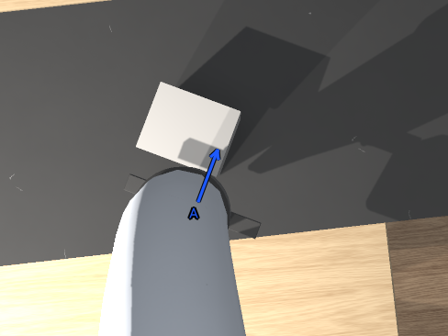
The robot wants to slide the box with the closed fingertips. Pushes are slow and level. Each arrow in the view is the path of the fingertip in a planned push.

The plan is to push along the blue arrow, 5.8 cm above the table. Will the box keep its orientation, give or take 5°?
No
